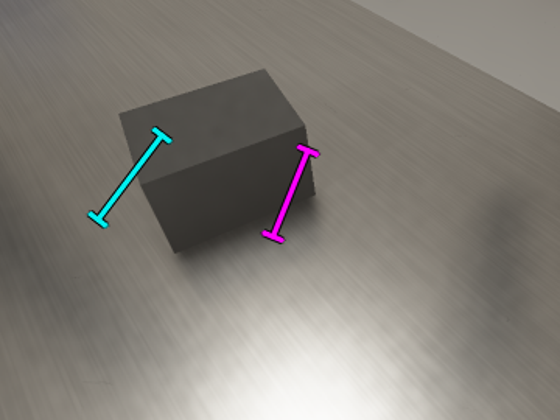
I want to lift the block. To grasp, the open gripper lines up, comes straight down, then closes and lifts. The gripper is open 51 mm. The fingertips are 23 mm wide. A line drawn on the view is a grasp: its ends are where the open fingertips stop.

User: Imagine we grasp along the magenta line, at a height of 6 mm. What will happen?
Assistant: A finger hits the block on the way in.
